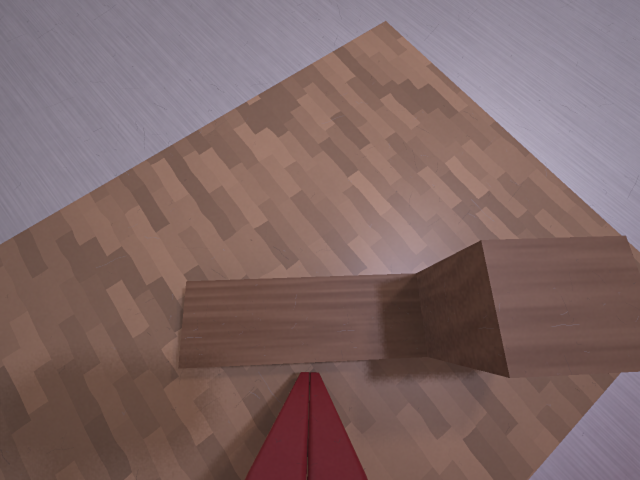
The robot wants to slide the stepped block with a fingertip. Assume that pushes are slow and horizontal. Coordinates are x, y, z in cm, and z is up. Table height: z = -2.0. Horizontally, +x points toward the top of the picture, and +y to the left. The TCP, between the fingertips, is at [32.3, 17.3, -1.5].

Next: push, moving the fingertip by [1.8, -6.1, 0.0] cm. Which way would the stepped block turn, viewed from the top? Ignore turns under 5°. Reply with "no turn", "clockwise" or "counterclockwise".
no turn

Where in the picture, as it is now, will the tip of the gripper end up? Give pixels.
[431, 339]
